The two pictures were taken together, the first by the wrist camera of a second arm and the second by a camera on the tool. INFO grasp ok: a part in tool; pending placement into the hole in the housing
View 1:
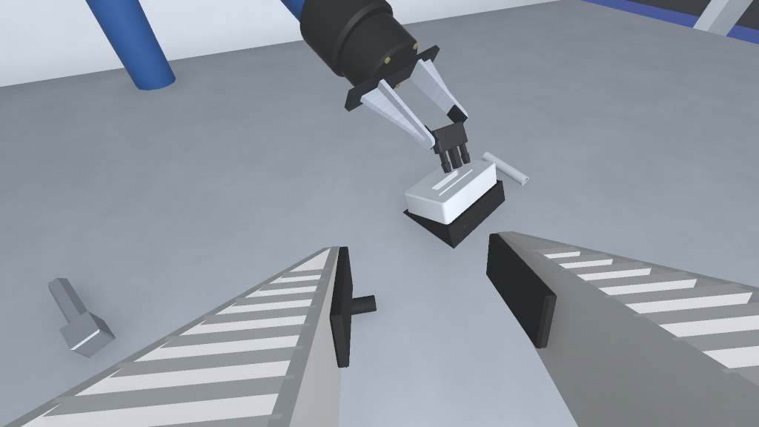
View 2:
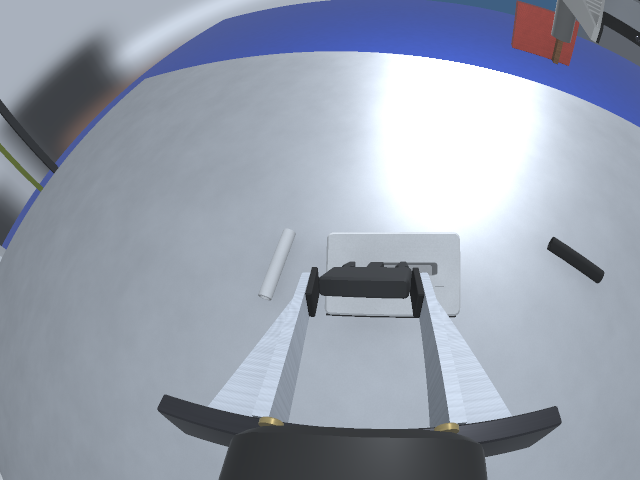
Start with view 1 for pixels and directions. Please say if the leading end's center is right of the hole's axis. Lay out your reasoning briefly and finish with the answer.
Leading end at (457, 167), hole at (447, 179)
Gap along the axis ≈ 4.2 mm
Pushed straight in, it lands at (458, 171)
Its miss has a component of 12.1 px right
Scale that way ≈ 1.2 px/mm
Offset = 12.1 / 1.2 = 10.1 mm
Final answer: Yes
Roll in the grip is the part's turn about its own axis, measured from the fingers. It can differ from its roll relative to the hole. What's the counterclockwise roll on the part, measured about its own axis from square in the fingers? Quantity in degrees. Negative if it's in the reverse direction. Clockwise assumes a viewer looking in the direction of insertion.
+3
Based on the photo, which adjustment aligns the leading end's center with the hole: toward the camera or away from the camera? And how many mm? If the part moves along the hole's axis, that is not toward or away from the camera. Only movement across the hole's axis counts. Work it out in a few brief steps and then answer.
Leading end at (457, 167), hole at (447, 179)
Gap along the axis ≈ 4.2 mm
Pushed straight in, it lands at (458, 171)
Its miss has a component of 5.5 px away from the camera
Scale that way ≈ 0.52 px/mm
Offset = 5.5 / 0.52 = 10.6 mm
Final answer: Toward, 10.6 mm
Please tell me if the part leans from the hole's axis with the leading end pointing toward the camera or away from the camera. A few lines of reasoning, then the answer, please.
If it were straight, the part would be seen about 65° from end-on
It's seen about 83° from end-on
Its tail end leans 83 - 65 = 18° away from the camera, so its leading end points toward the camera
Final answer: Toward
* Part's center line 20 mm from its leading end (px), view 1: (451, 145)
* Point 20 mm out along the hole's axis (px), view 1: (444, 157)
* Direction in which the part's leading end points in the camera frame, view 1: [0.33, 0.92, 0.18]
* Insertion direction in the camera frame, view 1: [0.26, 0.82, 0.50]
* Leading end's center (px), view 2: (377, 266)
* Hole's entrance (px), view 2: (405, 269)
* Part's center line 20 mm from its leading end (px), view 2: (369, 277)
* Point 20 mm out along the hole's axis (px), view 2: (408, 266)
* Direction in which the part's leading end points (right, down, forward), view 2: [0.37, -0.14, 0.92]
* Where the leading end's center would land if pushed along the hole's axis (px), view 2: (377, 267)
